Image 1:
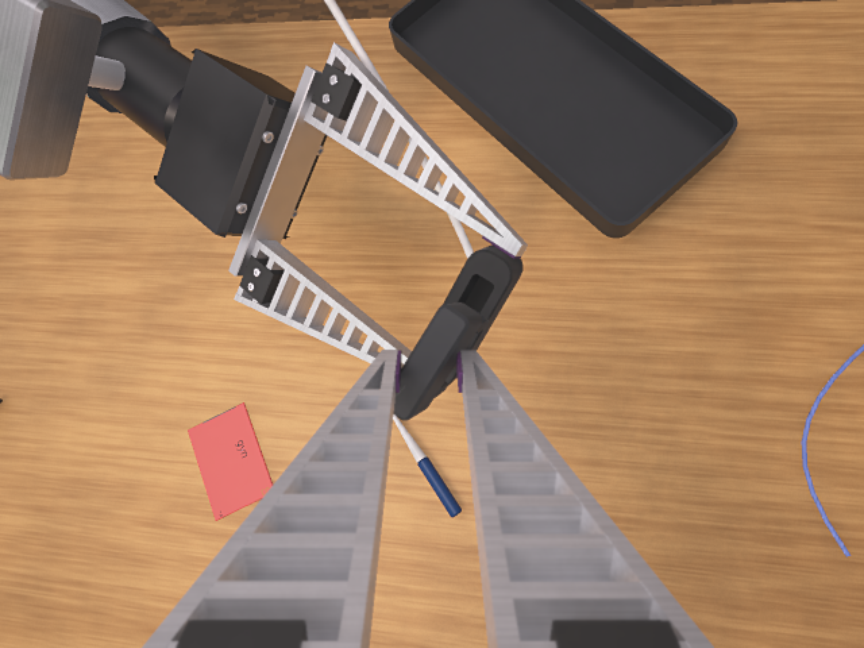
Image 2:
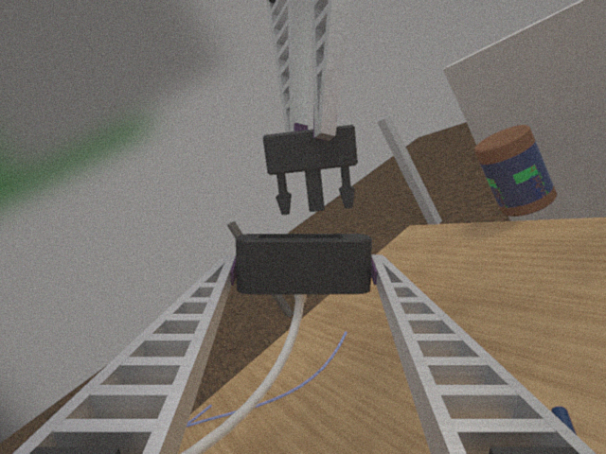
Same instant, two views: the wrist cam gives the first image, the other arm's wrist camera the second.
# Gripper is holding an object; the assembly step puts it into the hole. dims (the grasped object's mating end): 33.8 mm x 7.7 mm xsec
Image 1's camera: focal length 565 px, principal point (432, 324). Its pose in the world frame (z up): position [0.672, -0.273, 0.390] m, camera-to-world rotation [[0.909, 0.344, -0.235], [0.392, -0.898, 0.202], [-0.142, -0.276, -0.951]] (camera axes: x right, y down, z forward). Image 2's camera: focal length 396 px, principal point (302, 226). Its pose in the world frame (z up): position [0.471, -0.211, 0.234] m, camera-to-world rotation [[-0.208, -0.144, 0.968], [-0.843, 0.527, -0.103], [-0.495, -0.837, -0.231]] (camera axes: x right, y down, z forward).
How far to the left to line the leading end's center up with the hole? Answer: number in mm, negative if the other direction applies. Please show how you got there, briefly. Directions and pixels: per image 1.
Leading end at (457, 350), hole at (462, 319)
Gap along the axis ≈ 10.7 mm
Pushed straight in, it lands at (465, 343)
Its miss has a component of 4.3 px to the right
Scale that way ≈ 2.64 px/mm
Offset = 4.3 / 2.64 = 1.6 mm
=> 1.6
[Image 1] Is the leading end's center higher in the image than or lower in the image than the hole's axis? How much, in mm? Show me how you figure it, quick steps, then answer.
Leading end at (457, 350), hole at (462, 319)
Gap along the axis ≈ 10.7 mm
Pushed straight in, it lands at (465, 343)
Its miss has a component of 23.4 px toward the bottom of the picture
Scale that way ≈ 2.64 px/mm
Offset = 23.4 / 2.64 = 8.9 mm
=> 8.9 mm lower
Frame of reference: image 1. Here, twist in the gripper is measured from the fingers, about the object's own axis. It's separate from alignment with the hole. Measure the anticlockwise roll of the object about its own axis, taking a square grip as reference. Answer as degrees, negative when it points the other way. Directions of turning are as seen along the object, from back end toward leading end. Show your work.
Across its leading end, its midline runs from (449, 344) to (466, 357)
Square in the fingers, that would run from (447, 350) to (468, 351)
So it's rolled about 33° clockwise
=> -33
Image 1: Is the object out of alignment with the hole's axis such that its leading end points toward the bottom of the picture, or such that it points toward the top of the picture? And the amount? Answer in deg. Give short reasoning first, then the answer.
Leading end at (457, 350)
30 mm back along its center line: (428, 362)
If it were straight, that would be at (430, 376)
The difference has a component of 13.7 px toward the top of the picture
At about 3.16 px/mm, that's 13.7 / 3.16 = 4.3 mm
Its back end leans asin(4.3 / 30) = 8° that way, so its leading end points toward the bottom of the picture
=> 8 degrees down
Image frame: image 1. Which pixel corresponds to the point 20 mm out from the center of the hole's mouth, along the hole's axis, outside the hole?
(445, 332)
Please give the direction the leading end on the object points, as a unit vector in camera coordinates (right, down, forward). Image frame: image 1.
[0.34, -0.07, 0.94]
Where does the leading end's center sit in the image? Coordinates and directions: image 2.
(316, 209)
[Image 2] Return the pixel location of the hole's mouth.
(300, 236)
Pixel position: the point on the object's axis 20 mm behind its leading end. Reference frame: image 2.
(311, 163)
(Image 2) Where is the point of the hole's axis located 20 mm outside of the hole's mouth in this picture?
(300, 188)
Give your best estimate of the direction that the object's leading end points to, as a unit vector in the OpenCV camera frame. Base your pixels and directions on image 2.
[0.11, 0.96, 0.24]
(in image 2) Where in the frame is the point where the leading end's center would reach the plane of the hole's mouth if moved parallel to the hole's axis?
(316, 234)
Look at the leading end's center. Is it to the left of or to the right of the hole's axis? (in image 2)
Right
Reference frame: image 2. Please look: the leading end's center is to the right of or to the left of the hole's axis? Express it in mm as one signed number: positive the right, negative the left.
6.9
